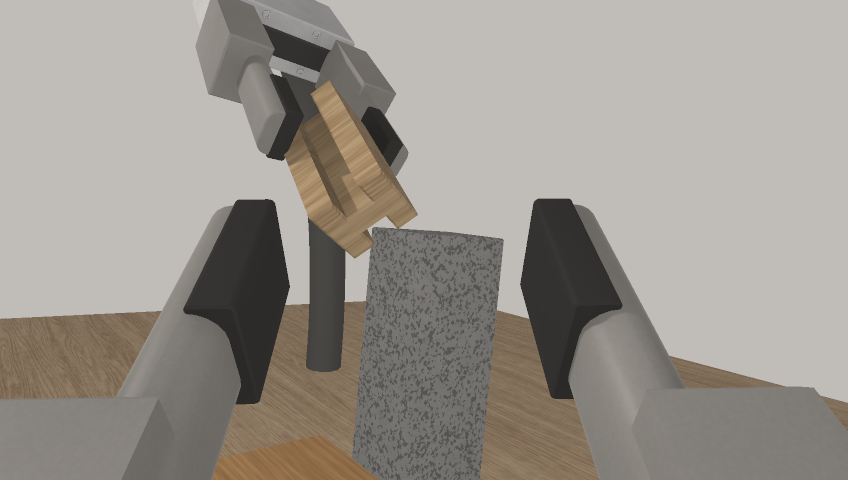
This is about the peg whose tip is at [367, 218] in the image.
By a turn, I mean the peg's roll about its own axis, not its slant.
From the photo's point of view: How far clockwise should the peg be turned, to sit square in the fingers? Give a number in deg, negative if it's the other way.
-31

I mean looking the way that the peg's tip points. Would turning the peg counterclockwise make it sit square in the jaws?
No
